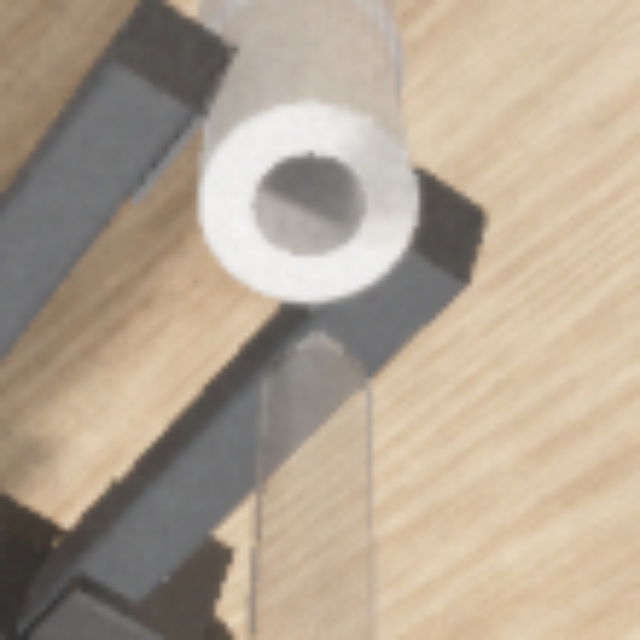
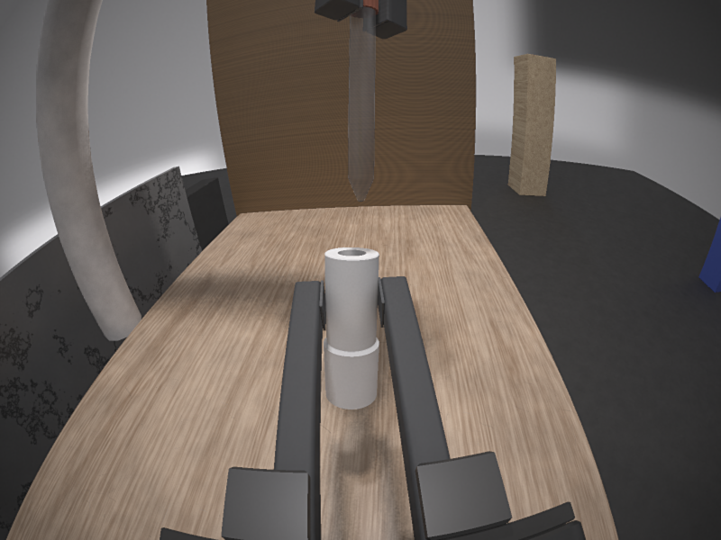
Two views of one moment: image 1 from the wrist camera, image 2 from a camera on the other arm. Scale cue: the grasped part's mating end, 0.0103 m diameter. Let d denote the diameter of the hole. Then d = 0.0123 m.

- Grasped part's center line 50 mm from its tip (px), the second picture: [362, 78]
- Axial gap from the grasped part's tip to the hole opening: 2.24 cm
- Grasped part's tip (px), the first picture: [317, 344]
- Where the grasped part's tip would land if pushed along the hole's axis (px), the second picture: [359, 255]
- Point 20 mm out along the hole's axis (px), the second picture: [352, 206]
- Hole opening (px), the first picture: [309, 205]
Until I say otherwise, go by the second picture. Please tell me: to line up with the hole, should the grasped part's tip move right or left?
Left
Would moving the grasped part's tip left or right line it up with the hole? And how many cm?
Left, 0.34 cm
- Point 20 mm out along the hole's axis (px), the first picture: [314, 285]
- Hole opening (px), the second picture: [352, 252]
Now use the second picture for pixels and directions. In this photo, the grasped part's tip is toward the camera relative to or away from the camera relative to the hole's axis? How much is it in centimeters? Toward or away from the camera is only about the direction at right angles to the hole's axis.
Toward, 0.42 cm
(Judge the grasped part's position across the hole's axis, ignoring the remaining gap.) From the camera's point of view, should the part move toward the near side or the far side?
Toward the far side.
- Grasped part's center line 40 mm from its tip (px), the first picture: [312, 584]
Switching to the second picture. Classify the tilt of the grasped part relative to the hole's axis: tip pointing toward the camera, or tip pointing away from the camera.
Away
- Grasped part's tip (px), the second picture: [360, 201]
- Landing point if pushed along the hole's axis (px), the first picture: [311, 250]
